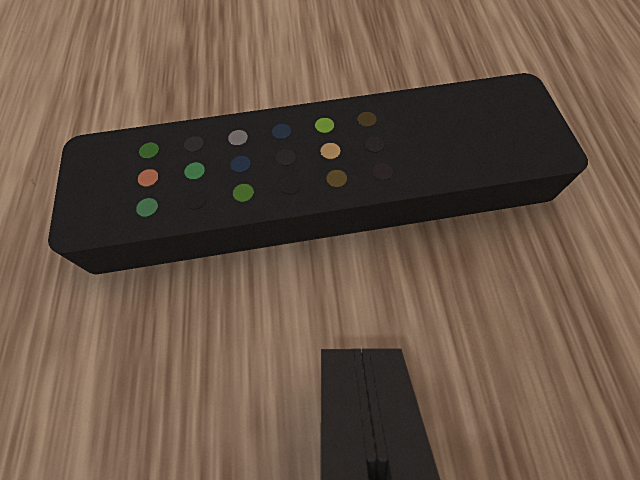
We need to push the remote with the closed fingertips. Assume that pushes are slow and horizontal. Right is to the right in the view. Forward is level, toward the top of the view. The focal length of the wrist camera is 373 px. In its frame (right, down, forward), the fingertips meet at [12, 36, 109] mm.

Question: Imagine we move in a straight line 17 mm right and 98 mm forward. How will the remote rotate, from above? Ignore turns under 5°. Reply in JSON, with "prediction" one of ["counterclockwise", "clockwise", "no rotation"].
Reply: {"prediction": "counterclockwise"}
